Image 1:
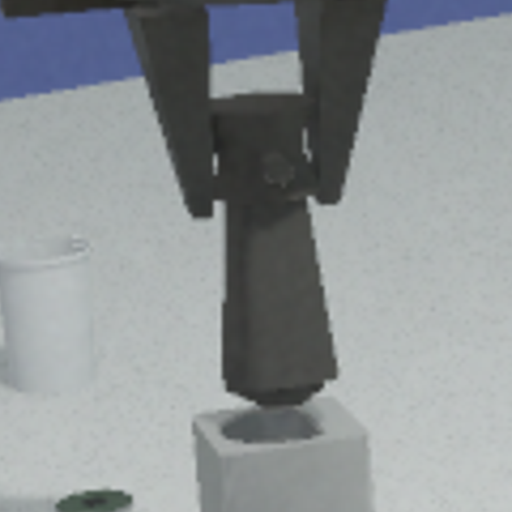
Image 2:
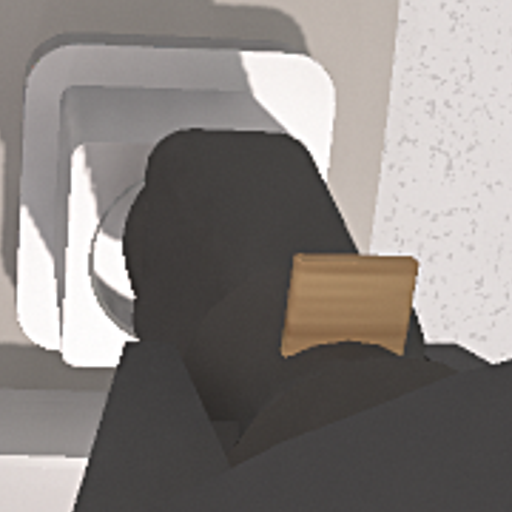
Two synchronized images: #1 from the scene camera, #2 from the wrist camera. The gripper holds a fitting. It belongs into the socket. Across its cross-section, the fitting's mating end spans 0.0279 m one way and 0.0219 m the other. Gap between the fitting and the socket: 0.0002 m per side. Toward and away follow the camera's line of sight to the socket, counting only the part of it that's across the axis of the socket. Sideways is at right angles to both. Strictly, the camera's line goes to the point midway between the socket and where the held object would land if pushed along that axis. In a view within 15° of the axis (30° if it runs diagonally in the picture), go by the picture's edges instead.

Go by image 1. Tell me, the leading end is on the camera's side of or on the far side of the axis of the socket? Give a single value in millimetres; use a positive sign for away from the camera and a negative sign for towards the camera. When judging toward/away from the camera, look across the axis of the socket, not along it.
+7

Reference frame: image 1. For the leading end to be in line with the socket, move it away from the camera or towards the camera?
towards

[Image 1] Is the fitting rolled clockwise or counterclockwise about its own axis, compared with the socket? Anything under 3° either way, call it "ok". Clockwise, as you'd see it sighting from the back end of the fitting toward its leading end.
ok

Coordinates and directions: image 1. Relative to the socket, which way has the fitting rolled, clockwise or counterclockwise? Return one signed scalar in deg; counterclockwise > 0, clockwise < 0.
-1
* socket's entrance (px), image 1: (278, 424)
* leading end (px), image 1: (282, 400)
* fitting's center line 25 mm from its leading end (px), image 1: (274, 301)
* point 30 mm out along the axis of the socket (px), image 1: (269, 304)
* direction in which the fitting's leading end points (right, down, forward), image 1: [0.06, 0.95, 0.29]
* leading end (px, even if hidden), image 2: (213, 229)
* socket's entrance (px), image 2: (186, 260)
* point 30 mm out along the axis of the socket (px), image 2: (223, 348)
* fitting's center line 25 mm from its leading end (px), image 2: (248, 296)
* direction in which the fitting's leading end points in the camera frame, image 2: [-0.01, -0.23, 0.97]
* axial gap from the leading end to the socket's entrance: 4 mm
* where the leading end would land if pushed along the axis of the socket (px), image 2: (208, 221)
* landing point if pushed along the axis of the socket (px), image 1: (283, 415)
